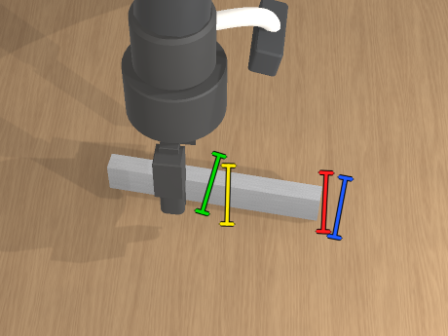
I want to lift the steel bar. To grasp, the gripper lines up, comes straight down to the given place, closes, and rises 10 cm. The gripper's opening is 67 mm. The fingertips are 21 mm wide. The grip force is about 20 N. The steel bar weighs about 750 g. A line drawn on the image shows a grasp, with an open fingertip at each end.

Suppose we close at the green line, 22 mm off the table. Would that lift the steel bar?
Yes
